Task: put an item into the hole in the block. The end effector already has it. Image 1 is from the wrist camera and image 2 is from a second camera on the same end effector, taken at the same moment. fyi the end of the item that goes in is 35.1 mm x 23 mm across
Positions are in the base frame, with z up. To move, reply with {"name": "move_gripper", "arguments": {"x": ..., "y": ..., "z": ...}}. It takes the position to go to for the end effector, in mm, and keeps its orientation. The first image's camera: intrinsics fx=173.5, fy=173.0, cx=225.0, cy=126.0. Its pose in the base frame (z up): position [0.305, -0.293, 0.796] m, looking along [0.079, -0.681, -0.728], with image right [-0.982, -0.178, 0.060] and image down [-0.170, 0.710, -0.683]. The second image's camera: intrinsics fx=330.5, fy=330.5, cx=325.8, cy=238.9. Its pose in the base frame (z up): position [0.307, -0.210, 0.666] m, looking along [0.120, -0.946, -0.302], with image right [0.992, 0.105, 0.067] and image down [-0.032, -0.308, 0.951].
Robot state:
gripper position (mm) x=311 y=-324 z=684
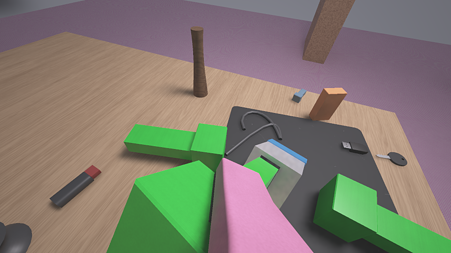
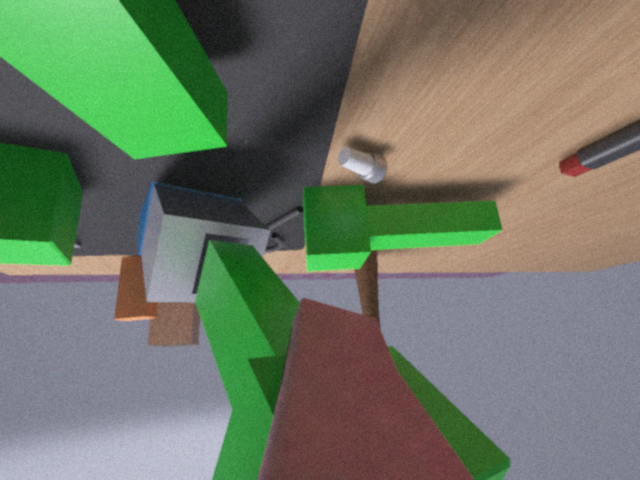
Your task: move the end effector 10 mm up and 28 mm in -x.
{"name": "move_gripper", "arguments": {"x": 283, "y": -324, "z": 694}}
